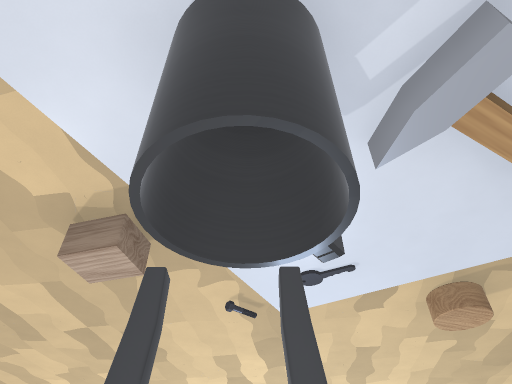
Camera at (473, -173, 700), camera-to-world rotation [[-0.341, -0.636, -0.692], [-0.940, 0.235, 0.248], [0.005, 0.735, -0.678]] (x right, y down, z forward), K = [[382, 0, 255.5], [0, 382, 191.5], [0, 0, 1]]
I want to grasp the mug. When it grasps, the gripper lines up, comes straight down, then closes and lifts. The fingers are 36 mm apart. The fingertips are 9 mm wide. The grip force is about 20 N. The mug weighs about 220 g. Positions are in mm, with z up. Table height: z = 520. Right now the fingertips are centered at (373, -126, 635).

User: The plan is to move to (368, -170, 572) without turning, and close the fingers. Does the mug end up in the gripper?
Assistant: Yes.

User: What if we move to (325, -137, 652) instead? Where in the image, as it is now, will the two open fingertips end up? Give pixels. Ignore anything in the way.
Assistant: (251, 369) and (346, 369)

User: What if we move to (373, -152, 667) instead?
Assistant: (239, 368) and (381, 367)
